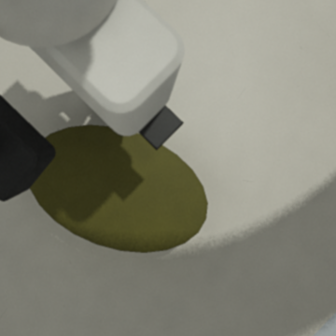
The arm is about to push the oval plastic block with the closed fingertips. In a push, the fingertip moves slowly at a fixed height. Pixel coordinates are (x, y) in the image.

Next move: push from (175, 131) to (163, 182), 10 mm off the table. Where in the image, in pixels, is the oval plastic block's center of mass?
(118, 187)

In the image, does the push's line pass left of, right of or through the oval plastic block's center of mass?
Right of it

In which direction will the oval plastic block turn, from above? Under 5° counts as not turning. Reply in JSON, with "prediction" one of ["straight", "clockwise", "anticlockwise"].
{"prediction": "clockwise"}
